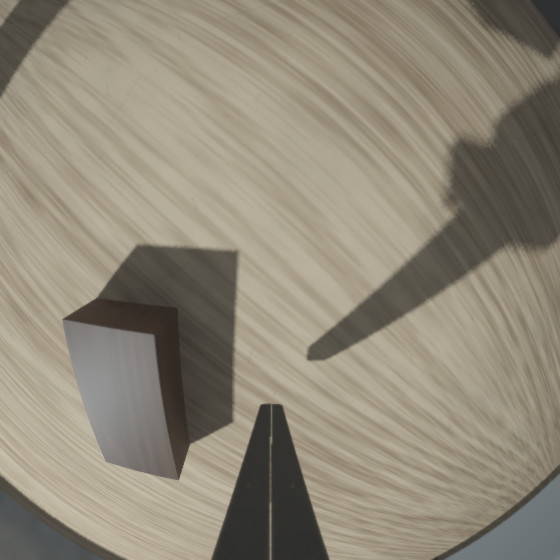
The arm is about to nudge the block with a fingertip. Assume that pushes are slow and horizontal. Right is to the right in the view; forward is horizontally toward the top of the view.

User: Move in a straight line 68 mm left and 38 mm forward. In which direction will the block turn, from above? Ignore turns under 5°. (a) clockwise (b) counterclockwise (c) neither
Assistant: b

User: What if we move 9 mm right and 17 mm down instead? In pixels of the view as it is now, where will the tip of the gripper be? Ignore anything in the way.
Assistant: (292, 383)

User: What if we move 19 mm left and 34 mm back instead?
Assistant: (229, 460)
